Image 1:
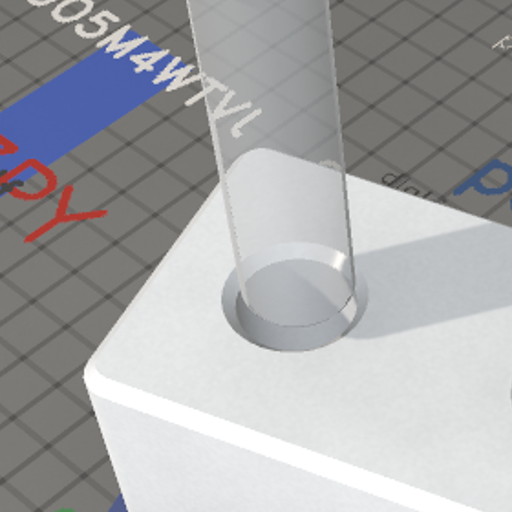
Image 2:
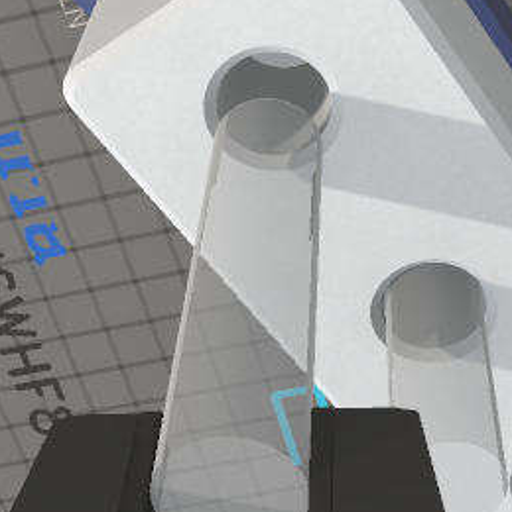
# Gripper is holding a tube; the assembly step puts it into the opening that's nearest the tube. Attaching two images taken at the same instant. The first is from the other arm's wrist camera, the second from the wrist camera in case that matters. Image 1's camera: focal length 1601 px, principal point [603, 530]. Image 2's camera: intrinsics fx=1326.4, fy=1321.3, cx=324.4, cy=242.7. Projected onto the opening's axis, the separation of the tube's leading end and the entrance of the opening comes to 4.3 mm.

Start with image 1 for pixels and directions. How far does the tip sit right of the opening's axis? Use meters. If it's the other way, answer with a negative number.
+0.0006

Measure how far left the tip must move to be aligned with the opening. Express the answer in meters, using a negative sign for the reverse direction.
+0.0006

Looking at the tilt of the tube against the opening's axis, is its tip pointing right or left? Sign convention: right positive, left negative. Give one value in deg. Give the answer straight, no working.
0

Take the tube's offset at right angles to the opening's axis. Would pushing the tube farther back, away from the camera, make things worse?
No

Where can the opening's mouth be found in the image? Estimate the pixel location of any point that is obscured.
[295, 295]

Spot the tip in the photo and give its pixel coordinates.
[298, 288]

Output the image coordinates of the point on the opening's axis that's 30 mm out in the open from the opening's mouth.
[269, 114]

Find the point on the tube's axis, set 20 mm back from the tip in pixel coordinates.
[281, 168]

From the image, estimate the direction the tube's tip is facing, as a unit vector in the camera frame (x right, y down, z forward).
[-0.06, 0.54, 0.84]

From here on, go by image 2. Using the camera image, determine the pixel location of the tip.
[268, 143]

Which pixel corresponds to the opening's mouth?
[273, 110]

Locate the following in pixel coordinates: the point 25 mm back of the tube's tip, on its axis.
[257, 247]

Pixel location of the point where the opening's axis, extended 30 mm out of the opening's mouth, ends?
[260, 231]

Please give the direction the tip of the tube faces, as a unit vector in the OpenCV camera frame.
[0.02, -0.54, 0.84]

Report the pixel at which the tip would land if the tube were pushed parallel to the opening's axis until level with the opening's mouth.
[270, 127]

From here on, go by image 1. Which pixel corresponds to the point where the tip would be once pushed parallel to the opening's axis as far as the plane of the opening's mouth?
[302, 310]
